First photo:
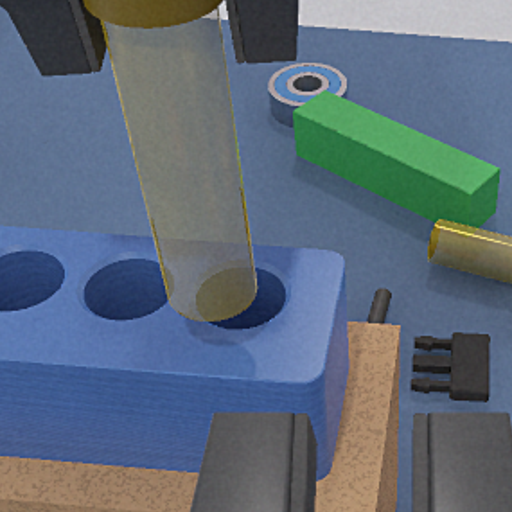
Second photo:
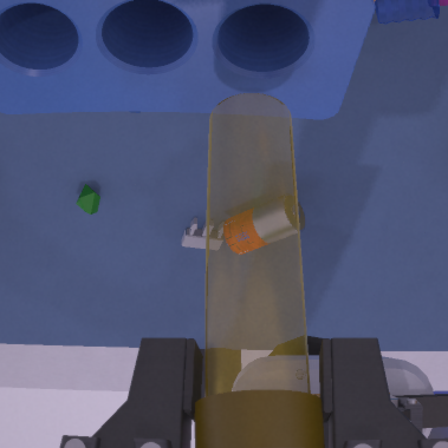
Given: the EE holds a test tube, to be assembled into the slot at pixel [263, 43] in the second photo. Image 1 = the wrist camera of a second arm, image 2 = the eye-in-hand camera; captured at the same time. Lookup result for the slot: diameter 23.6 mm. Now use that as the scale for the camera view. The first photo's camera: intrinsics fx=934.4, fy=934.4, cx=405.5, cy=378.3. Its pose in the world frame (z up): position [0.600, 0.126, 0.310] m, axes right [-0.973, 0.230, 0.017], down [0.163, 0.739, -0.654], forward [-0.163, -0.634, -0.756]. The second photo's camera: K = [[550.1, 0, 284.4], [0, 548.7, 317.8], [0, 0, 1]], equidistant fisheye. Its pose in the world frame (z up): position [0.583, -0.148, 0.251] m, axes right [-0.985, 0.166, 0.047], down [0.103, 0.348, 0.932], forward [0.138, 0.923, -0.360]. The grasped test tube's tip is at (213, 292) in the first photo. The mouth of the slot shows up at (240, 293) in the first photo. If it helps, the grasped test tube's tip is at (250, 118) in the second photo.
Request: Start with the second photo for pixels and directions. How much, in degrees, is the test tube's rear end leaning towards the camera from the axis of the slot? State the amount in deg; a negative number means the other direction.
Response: 0

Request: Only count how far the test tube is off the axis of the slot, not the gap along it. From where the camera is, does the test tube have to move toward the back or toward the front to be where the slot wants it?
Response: front

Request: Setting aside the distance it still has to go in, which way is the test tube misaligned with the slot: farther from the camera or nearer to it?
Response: Farther

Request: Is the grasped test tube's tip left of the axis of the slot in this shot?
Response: Yes

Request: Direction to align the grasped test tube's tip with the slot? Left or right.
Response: Right

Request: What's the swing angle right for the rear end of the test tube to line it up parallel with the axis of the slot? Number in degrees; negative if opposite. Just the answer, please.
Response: 0

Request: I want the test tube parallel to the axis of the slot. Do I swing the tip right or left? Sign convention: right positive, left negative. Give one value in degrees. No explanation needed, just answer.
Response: 0

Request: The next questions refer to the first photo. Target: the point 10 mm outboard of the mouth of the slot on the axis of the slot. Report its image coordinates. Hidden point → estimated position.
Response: (235, 264)

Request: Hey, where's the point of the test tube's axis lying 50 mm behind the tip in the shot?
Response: (178, 111)

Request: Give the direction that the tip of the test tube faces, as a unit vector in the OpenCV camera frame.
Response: [-0.02, 0.65, 0.76]

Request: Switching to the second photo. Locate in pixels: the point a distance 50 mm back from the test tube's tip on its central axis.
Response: (254, 292)

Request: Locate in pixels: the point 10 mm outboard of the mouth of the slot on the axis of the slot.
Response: (264, 68)

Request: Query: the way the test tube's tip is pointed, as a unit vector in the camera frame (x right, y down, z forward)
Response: [-0.05, -0.93, 0.36]

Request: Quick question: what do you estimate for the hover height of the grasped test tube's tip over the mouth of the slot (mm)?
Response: 14.0 mm

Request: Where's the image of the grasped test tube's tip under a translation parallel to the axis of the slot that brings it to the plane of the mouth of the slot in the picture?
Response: (250, 81)

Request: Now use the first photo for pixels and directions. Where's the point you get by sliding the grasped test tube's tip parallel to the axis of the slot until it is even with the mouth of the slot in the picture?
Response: (220, 333)
